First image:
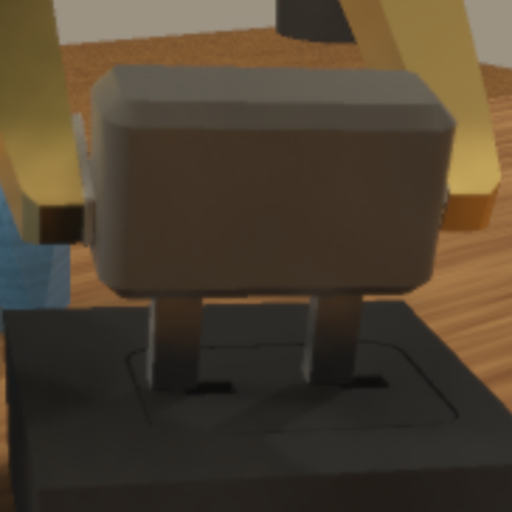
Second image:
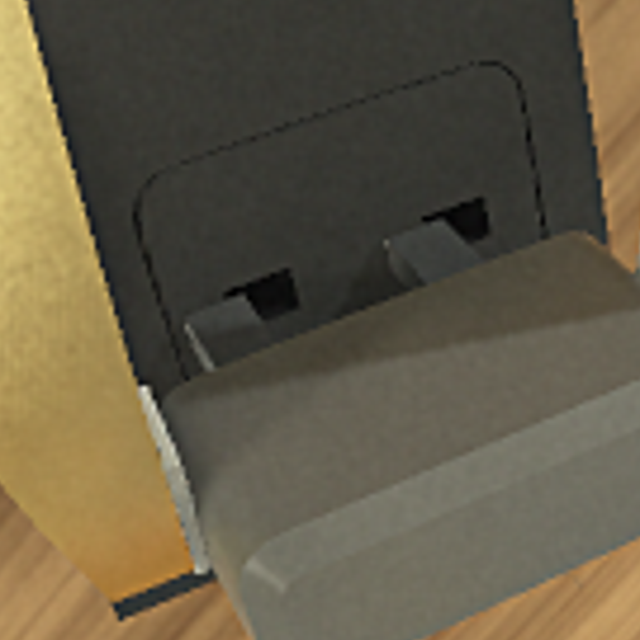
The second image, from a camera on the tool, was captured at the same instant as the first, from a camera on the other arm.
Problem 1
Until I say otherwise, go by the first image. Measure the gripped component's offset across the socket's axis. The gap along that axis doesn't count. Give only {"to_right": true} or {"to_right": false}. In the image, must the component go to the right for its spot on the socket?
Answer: {"to_right": true}
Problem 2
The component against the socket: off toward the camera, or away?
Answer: toward the camera
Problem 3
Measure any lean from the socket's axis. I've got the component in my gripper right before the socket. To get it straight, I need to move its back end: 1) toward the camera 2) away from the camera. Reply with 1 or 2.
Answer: 2
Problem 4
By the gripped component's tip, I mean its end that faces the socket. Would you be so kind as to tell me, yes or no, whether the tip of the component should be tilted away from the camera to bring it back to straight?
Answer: No
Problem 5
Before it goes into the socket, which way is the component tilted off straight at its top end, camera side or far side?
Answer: Camera side
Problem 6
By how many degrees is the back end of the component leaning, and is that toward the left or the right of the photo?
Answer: 2.6°, toward the right.
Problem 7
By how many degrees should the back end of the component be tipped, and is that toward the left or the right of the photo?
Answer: 2.6°, toward the left.
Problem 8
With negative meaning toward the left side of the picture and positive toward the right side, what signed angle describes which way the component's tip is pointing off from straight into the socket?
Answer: -2.6°
